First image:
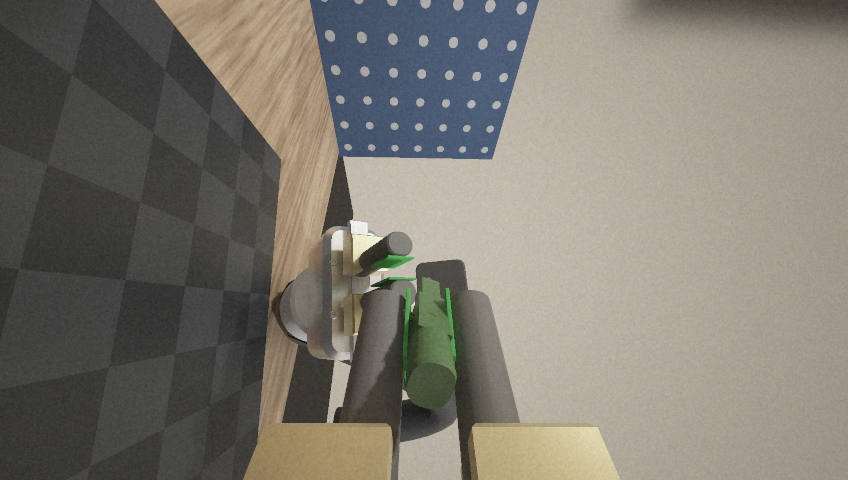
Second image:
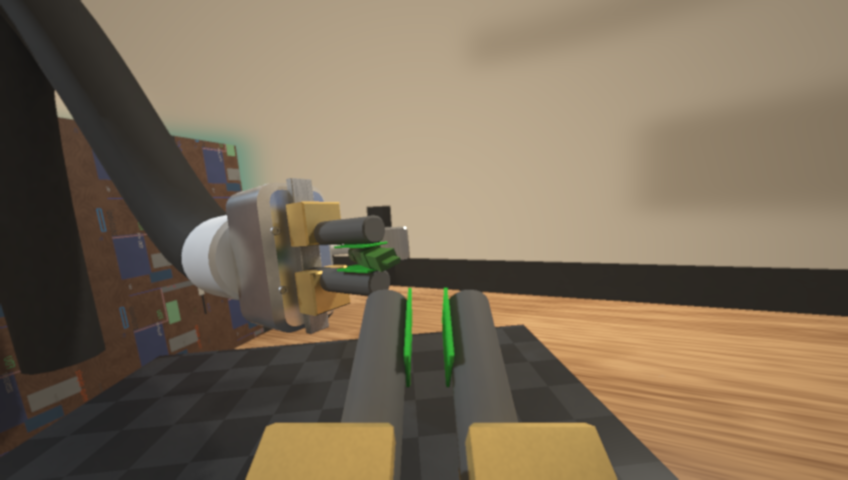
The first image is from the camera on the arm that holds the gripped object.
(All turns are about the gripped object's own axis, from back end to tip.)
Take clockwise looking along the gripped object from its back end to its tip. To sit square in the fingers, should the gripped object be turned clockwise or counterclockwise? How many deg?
Counterclockwise, 19°
